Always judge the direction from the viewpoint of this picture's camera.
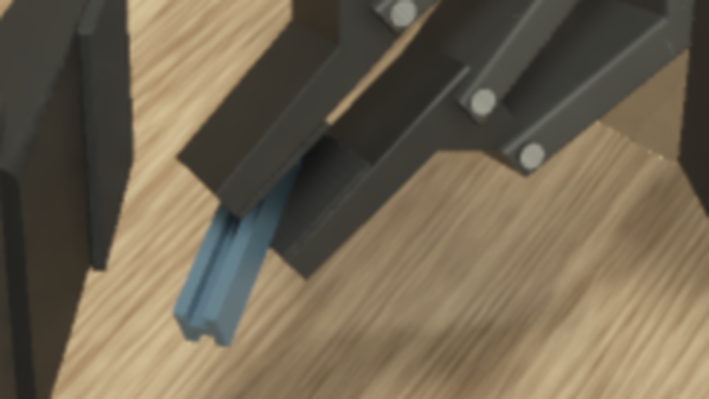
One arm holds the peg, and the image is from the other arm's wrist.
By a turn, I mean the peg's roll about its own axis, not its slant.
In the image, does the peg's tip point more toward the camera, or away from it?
toward
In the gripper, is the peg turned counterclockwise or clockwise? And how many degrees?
clockwise, 27°
